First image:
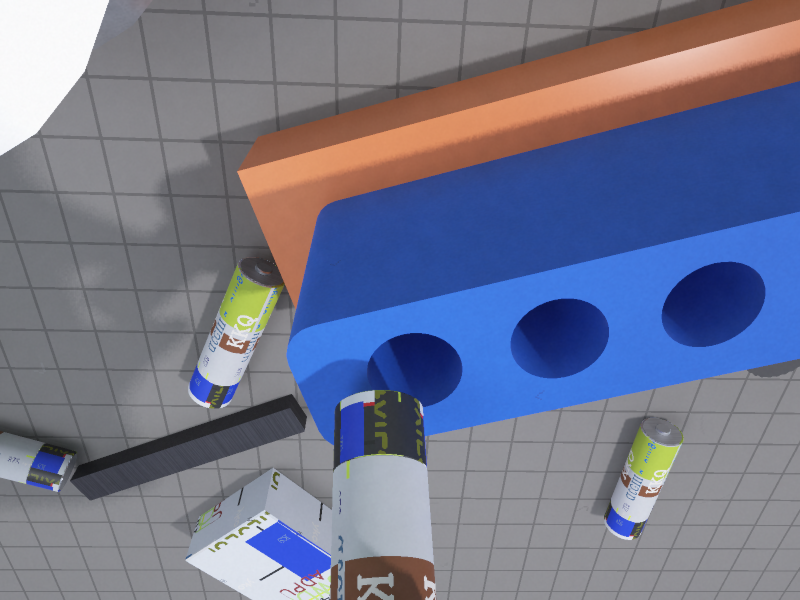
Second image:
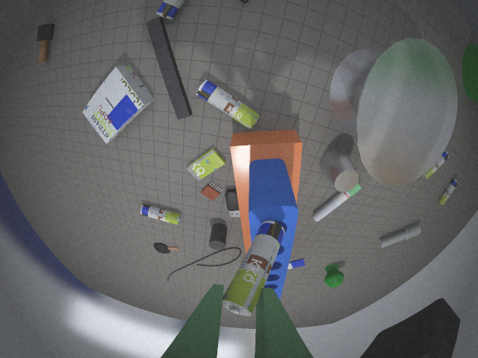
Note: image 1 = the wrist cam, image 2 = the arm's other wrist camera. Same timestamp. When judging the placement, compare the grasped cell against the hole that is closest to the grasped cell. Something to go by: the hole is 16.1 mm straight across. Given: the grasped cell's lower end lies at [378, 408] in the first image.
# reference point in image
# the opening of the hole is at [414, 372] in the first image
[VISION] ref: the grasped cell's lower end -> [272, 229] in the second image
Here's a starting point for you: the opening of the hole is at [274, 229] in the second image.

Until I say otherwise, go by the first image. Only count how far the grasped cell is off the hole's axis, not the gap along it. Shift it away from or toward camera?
Toward
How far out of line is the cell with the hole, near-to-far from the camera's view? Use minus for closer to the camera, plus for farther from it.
+3 mm
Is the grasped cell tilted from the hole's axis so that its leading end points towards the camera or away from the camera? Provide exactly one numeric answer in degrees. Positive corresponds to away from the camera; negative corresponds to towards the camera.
-21.8
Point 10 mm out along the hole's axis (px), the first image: [417, 413]
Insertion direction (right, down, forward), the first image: [-0.02, -0.53, 0.85]
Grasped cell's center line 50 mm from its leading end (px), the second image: [235, 309]
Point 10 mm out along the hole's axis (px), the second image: [275, 242]
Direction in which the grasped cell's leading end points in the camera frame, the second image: [0.41, -0.50, 0.76]
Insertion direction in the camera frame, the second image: [0.05, -0.58, 0.81]
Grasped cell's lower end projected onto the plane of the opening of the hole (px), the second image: [272, 222]
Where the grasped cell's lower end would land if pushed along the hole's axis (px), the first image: [379, 387]
